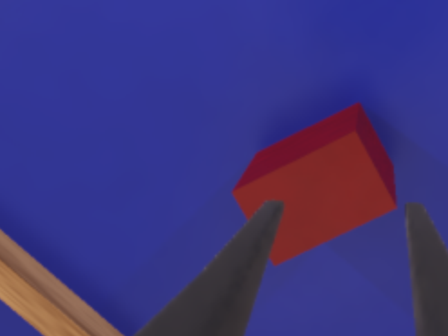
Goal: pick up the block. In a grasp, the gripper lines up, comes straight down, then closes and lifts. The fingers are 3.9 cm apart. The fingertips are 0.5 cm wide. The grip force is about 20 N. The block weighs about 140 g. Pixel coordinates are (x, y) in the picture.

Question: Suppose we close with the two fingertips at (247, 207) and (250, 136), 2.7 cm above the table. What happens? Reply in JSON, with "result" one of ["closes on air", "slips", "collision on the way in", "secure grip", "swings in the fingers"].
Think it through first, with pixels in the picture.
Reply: Way in: clear.
The fingers overlap it by 2.7 cm from their tips.
They meet a corner or a slope.
That's too steep for friction to hold.
Answer: {"result": "slips"}
